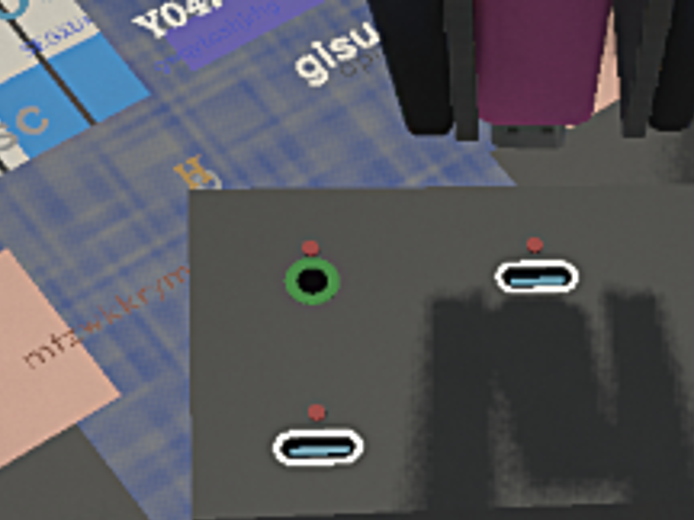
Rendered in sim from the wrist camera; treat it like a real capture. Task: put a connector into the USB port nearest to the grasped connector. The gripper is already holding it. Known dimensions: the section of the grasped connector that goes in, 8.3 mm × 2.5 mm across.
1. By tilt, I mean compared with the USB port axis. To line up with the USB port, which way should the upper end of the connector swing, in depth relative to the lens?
Away from the lens
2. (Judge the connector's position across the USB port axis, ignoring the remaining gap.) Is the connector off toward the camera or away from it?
away
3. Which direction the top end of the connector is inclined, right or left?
It is inclined to the right.
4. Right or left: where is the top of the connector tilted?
right
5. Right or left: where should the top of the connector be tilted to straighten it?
left
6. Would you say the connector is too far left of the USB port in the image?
Yes
